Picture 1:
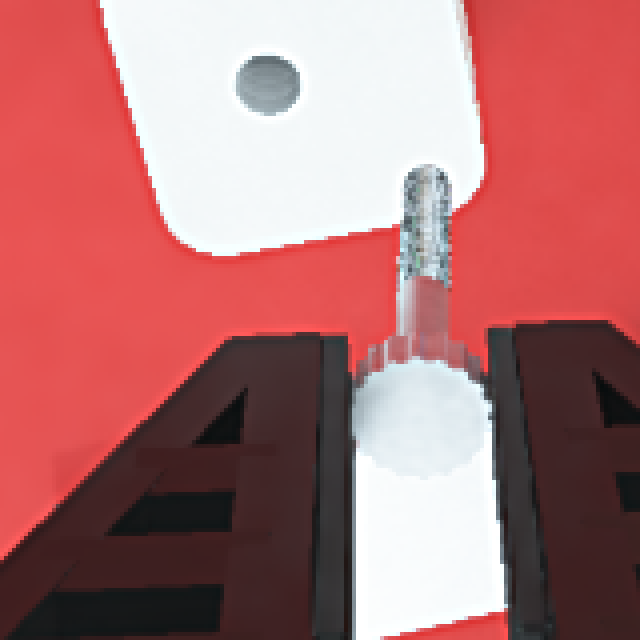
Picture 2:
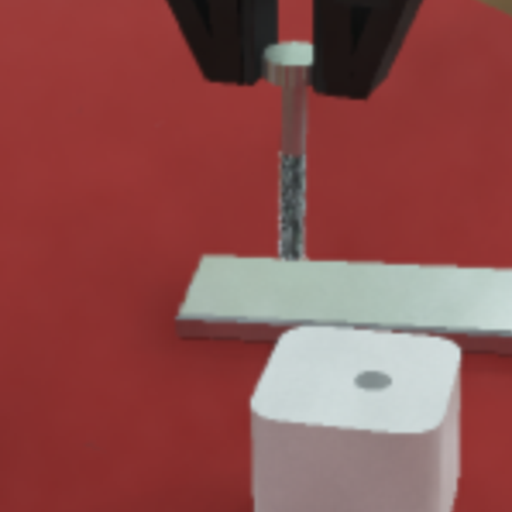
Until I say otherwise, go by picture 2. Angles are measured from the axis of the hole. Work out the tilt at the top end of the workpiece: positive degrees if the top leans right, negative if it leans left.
+1.9°

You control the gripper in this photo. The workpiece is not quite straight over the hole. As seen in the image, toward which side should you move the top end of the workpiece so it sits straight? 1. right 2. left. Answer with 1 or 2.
2

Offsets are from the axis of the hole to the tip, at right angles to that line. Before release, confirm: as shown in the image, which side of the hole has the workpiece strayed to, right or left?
Left

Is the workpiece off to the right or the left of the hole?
It's off to the left.

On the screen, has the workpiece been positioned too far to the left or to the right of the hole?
It has been positioned too far to the left.

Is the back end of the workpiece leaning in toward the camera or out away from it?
toward

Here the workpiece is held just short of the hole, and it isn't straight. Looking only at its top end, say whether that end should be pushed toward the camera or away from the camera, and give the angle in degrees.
Away from the camera, 1.9°

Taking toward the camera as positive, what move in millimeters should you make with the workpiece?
3.7 mm

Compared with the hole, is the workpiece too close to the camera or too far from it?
Too far

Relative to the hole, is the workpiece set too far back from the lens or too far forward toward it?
Too far back from the lens, 3.7 mm.
